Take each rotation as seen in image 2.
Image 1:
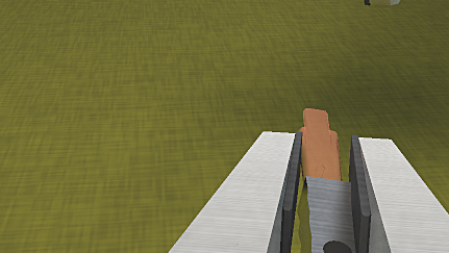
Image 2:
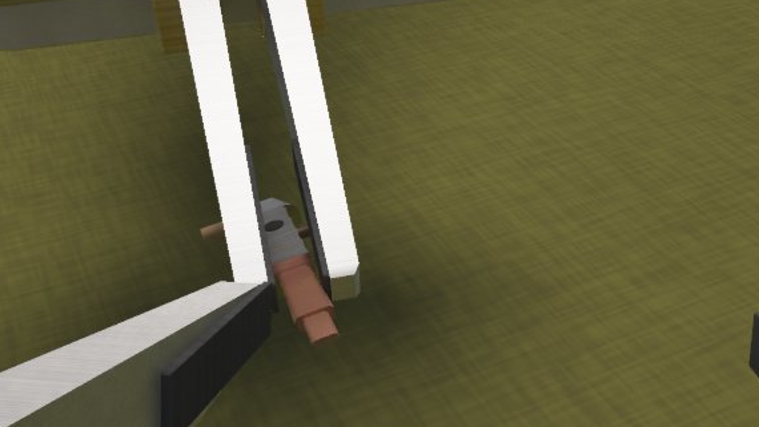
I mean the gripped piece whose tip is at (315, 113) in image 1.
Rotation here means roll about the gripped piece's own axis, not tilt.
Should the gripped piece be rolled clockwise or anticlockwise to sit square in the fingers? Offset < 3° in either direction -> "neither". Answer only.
clockwise
